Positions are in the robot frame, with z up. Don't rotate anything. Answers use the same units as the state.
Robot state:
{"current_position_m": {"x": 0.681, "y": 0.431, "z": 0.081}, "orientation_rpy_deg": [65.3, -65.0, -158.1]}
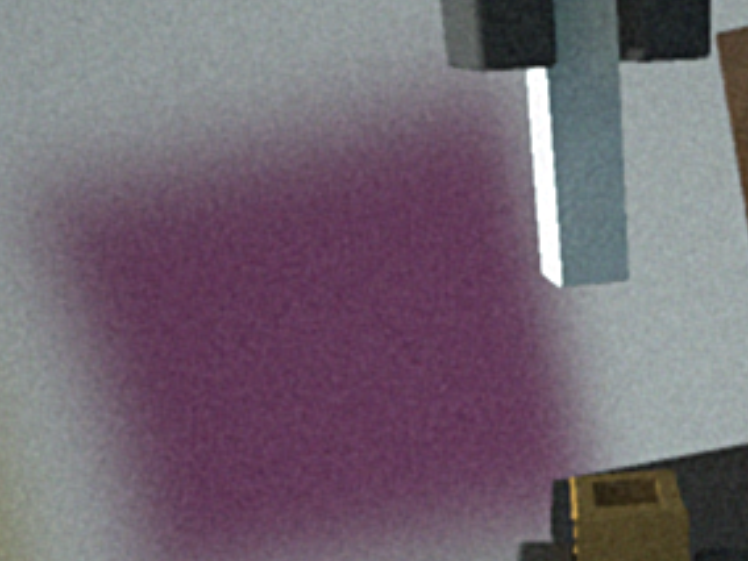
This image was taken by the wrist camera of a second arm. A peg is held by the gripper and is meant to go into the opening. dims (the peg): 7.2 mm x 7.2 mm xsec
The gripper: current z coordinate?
0.081
